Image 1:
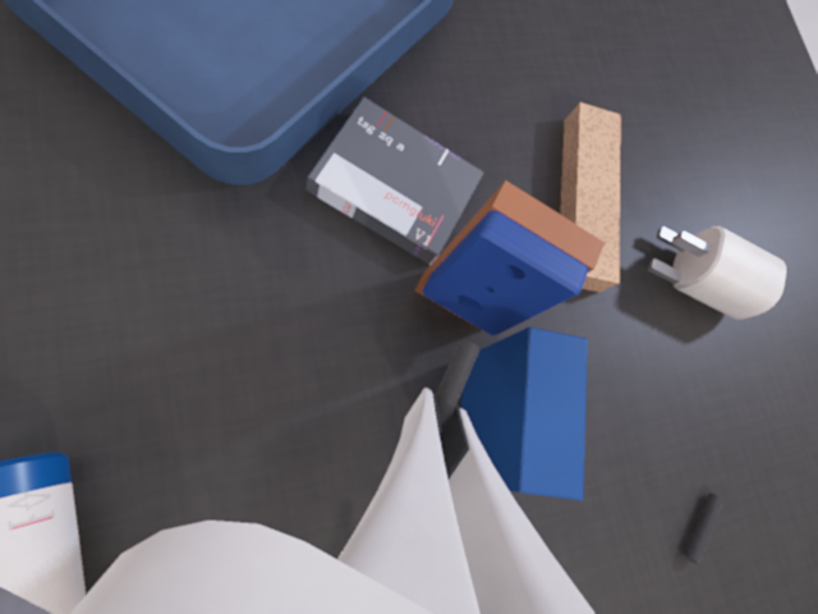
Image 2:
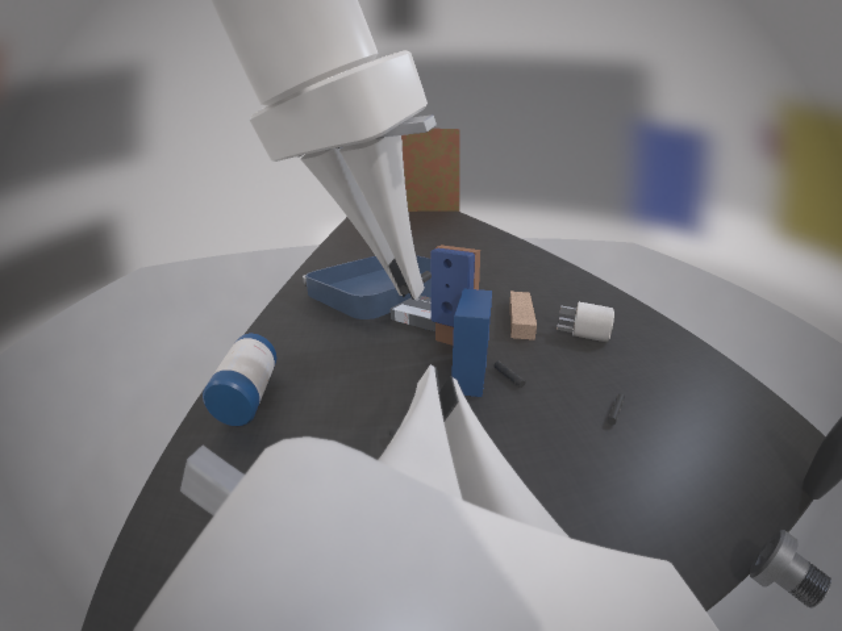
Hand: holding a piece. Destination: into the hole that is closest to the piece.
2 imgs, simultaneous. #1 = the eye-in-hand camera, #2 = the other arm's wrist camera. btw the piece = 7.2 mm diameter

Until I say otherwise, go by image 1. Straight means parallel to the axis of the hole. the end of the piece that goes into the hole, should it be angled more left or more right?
right

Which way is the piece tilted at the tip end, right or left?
Left

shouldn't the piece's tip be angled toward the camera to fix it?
no

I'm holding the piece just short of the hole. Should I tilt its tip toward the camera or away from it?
Away from the camera.

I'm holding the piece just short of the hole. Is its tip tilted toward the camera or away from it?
Toward the camera.

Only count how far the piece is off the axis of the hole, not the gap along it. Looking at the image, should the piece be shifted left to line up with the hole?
No

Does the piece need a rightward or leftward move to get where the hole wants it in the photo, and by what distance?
Rightward, 2.7 mm

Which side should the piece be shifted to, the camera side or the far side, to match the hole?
The camera side, 2.8 mm.
